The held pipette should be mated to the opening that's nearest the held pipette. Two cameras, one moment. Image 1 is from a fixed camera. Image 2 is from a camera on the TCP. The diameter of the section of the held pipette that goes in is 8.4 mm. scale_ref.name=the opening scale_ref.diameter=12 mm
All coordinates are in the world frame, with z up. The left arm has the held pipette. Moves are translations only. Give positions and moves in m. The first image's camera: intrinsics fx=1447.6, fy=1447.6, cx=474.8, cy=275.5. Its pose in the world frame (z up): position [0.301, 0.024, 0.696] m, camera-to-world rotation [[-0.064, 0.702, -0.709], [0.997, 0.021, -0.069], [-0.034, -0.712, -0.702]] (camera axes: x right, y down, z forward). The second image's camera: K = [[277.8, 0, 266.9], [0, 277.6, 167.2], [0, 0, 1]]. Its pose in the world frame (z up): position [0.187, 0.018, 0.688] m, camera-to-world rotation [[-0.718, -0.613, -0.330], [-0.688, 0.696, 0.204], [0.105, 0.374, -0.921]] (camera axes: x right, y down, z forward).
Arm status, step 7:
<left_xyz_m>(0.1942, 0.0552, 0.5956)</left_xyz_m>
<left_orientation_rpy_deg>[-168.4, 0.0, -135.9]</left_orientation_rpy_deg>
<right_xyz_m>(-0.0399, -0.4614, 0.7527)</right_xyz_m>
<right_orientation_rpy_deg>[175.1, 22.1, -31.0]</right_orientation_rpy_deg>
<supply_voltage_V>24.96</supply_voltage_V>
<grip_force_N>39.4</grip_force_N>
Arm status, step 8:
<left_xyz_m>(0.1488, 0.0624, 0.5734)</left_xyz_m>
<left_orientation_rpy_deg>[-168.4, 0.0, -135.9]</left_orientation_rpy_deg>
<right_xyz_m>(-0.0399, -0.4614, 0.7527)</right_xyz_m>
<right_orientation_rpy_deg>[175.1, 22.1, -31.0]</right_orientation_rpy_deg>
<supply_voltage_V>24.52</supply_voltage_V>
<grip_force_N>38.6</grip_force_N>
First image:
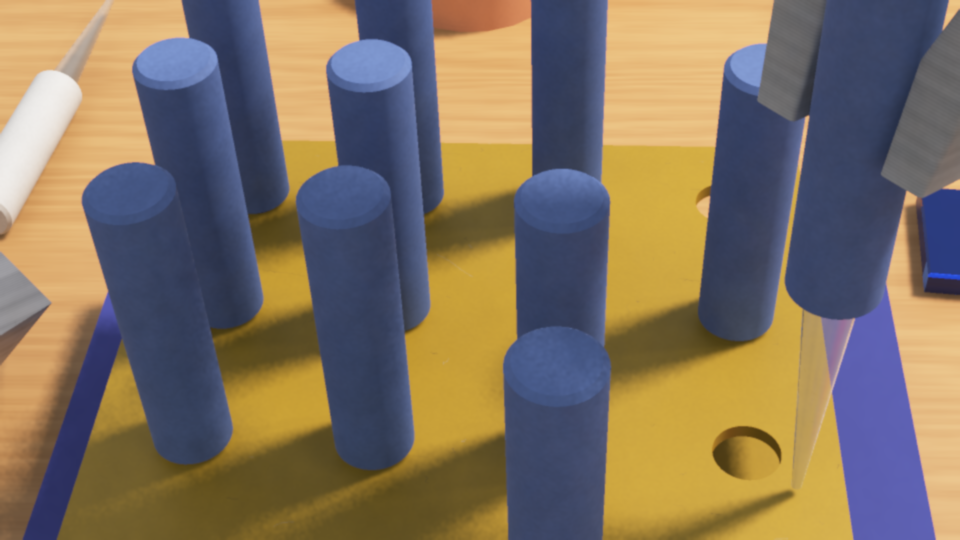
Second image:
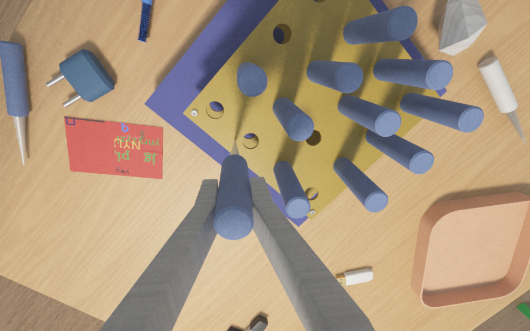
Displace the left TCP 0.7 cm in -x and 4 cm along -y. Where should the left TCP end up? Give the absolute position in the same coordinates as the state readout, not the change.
(0.1418, 0.0224, 0.5734)

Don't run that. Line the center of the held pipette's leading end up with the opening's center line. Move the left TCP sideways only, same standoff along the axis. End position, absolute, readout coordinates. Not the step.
(0.1407, 0.0548, 0.5734)
